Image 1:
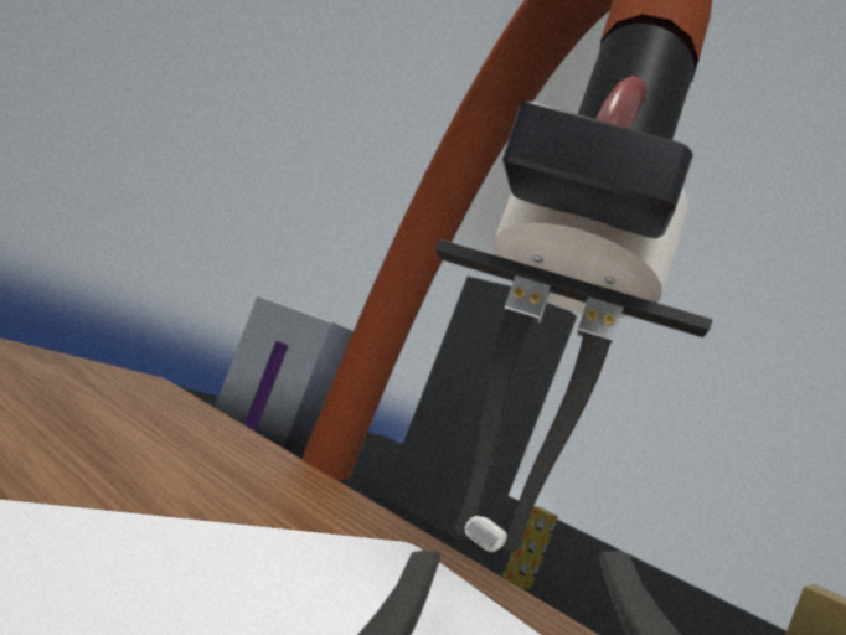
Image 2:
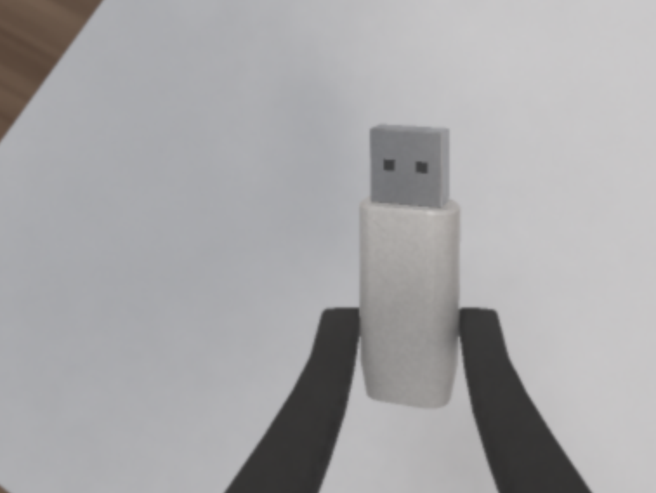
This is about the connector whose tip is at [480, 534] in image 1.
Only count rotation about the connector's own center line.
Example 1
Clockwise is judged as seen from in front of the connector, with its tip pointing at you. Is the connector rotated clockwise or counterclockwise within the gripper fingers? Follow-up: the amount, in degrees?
Clockwise, 17.8°

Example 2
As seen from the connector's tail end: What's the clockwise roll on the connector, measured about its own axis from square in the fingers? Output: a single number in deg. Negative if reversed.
-17.8
